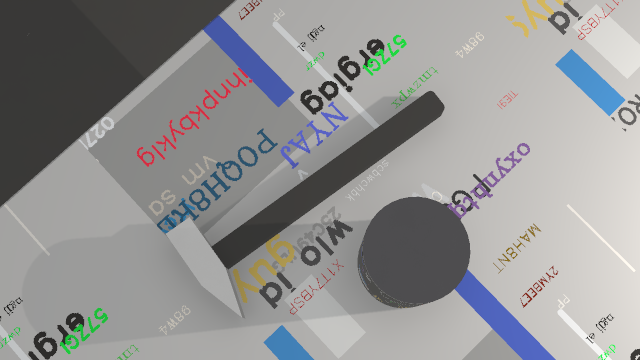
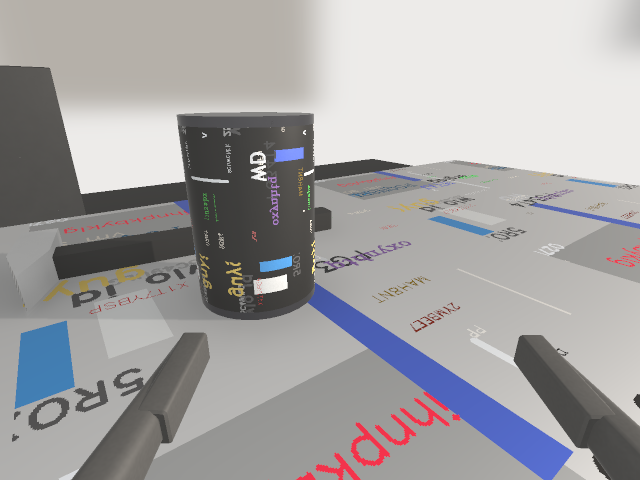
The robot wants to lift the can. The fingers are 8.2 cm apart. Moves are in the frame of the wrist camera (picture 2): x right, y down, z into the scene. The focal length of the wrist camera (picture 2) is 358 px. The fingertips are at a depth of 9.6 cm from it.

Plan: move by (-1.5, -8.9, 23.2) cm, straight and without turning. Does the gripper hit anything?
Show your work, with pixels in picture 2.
Path of the gripper's tip: (361, 346) to (315, 173)
Height above the table: 5.5 cm to 5.5 cm
After 9.6 cm, a finger hits the can at (239, 221).
Answer: Yes

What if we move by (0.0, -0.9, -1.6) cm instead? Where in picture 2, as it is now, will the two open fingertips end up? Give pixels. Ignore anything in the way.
(187, 327) and (553, 330)

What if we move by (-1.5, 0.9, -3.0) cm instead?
(79, 440) and (525, 445)
